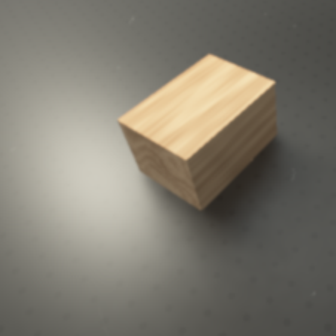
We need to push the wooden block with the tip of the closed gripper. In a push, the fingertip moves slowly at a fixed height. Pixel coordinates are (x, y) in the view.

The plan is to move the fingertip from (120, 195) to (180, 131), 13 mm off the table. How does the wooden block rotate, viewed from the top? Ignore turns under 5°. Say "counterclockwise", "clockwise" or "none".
clockwise
